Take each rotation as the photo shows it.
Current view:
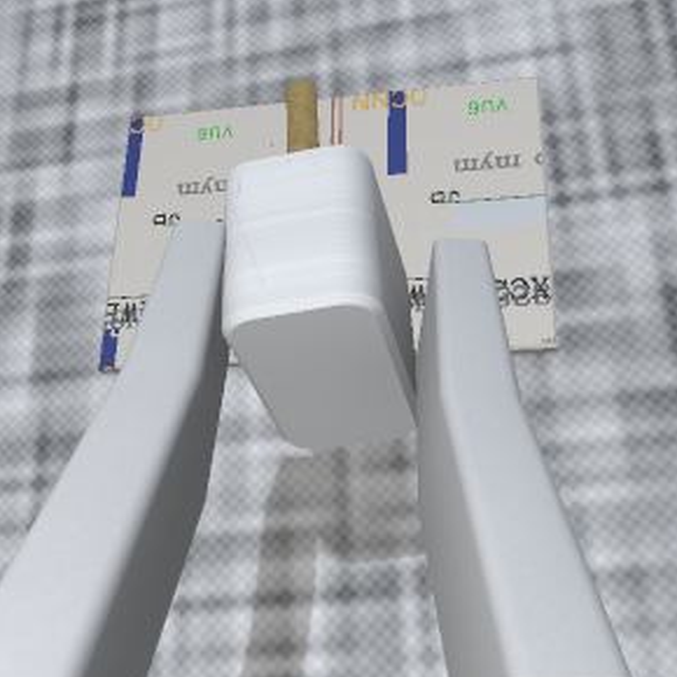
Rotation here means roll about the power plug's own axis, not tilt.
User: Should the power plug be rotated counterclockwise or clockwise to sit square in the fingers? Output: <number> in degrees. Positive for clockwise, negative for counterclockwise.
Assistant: 15.8
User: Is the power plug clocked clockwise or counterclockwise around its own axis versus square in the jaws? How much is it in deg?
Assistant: counterclockwise, 15.8°
